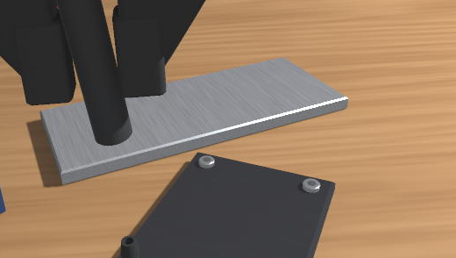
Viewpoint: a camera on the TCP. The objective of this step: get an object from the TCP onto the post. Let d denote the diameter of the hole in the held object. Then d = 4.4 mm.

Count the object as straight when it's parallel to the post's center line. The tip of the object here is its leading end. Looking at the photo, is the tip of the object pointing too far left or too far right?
It's pointing too far right.

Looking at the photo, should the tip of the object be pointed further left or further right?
It should be pointed further left.

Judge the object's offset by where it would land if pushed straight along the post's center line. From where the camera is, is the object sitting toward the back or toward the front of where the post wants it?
back

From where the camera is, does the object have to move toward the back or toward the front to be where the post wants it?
front
